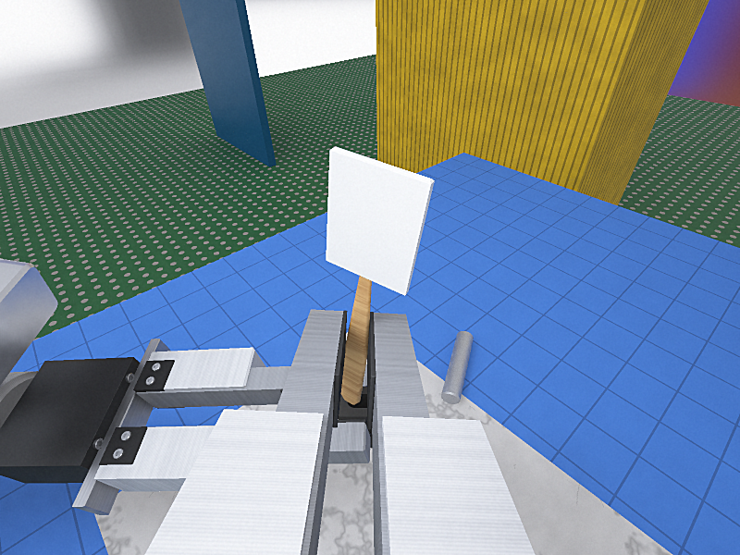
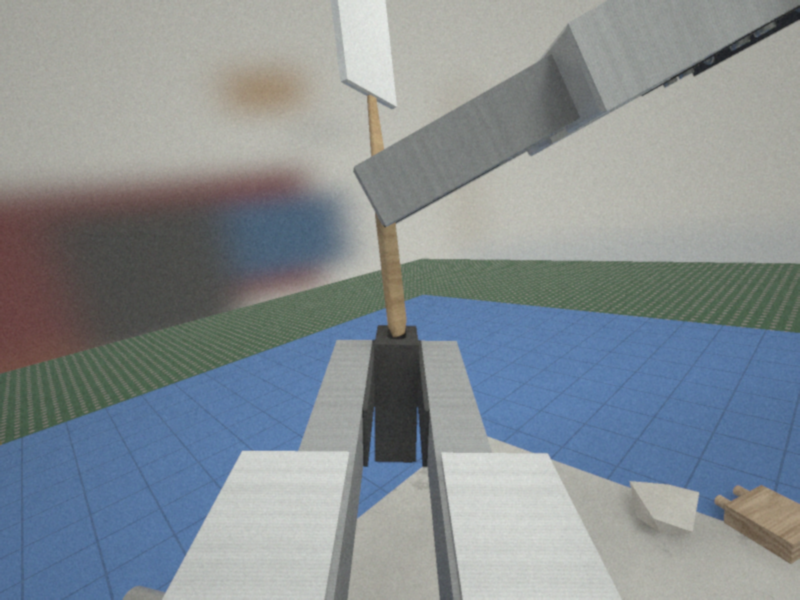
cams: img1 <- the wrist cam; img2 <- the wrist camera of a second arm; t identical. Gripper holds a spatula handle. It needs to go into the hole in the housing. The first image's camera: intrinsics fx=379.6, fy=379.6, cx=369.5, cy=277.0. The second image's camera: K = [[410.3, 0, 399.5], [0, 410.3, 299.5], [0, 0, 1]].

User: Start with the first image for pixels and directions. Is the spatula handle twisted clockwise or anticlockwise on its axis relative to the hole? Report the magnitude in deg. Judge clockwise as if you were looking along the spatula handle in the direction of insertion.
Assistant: 28° clockwise

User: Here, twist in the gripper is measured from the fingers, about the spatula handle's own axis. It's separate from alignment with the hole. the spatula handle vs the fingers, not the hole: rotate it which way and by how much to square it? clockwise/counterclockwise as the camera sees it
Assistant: counterclockwise, 28°

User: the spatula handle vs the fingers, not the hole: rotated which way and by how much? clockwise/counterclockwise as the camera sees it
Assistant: clockwise, 28°

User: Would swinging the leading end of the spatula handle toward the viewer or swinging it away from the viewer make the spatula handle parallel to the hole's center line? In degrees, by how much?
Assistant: 6° away

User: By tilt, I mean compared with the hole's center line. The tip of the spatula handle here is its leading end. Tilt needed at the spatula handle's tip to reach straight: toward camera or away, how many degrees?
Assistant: Away, 6°

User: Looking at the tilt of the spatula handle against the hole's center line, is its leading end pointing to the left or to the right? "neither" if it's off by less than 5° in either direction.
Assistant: left
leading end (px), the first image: (349, 400)
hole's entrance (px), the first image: (361, 400)
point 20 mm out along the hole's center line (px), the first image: (359, 381)
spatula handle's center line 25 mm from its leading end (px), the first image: (353, 369)
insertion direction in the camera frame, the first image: [0.02, 0.66, 0.75]
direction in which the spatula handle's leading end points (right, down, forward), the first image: [-0.10, 0.75, 0.66]
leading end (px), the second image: (398, 334)
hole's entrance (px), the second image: (396, 333)
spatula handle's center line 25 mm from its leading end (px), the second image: (390, 260)
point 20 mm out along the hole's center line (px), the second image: (397, 277)
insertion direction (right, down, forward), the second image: [-0.01, 0.97, 0.22]
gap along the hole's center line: 1.4 mm
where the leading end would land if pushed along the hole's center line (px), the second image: (398, 338)
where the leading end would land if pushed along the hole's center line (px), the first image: (350, 402)

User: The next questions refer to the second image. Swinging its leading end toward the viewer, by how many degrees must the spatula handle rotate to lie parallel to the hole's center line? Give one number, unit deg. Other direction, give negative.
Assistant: -7

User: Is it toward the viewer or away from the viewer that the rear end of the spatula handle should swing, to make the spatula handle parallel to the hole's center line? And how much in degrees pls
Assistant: 7° toward

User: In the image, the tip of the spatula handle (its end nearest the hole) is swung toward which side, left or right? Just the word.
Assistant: right

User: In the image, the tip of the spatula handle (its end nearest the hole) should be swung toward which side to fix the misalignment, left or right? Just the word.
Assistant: left
